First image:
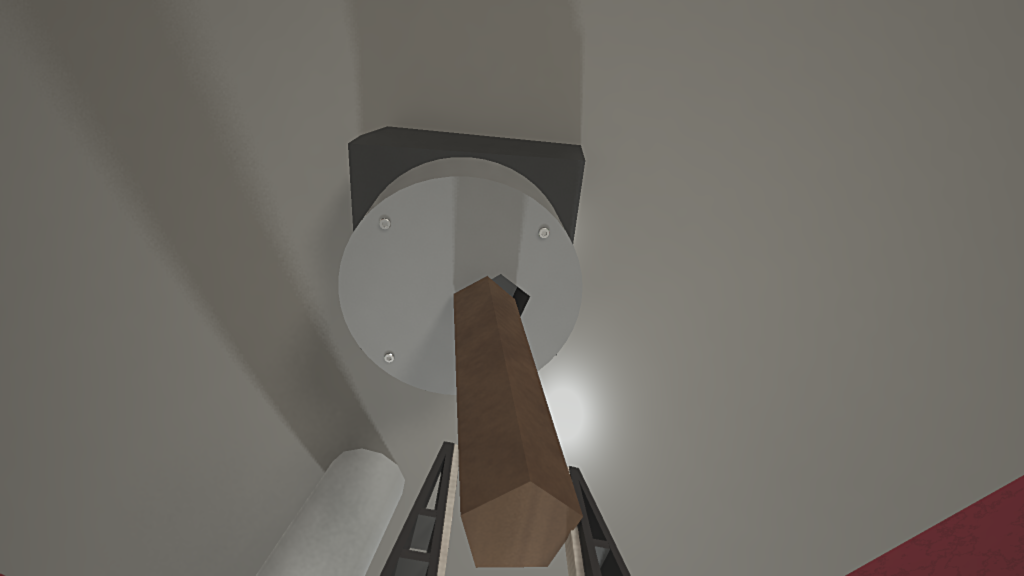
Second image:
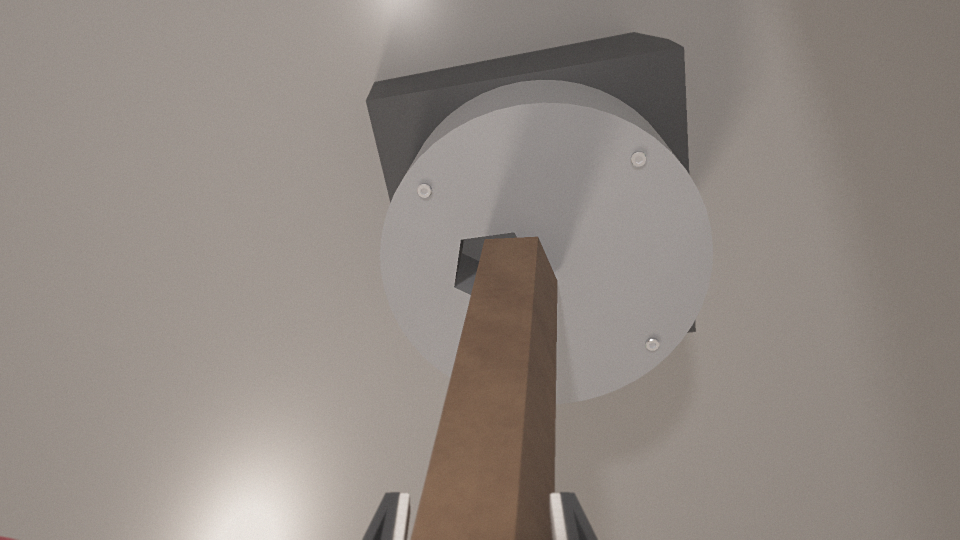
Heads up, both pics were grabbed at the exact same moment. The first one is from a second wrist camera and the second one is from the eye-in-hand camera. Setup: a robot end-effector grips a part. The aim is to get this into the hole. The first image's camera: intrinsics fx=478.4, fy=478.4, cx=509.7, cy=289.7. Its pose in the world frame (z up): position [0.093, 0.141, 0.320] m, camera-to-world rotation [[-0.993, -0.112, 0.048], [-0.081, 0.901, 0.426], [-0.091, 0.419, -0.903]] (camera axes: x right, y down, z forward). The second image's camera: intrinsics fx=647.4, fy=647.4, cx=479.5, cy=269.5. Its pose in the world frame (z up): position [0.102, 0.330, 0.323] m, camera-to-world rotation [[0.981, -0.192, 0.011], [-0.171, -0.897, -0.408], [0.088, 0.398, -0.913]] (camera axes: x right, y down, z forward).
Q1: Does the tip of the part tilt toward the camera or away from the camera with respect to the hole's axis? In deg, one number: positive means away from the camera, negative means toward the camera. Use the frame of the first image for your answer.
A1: +2
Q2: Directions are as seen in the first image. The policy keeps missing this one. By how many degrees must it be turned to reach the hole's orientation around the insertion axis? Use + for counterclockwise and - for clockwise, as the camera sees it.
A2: 4°
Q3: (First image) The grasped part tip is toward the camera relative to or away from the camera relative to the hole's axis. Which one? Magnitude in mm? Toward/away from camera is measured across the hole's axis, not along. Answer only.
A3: 1.0 mm toward
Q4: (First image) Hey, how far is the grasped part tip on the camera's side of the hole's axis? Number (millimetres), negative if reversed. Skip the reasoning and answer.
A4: +1.0
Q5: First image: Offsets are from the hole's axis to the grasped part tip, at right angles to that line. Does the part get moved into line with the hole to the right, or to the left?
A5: right
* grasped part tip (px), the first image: (483, 305)
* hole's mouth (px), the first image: (498, 304)
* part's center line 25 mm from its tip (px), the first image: (487, 331)
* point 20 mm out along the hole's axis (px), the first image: (500, 325)
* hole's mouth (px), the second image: (493, 269)
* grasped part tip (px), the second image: (514, 270)
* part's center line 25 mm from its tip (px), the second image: (508, 309)
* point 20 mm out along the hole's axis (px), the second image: (490, 297)
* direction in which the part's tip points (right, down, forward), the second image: [0.11, -0.47, 0.88]
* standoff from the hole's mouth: 2.5 mm
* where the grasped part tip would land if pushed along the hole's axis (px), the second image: (514, 267)
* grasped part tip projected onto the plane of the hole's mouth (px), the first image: (483, 303)
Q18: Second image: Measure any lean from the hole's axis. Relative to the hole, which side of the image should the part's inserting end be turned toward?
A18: Left
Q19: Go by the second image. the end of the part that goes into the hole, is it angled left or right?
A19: right
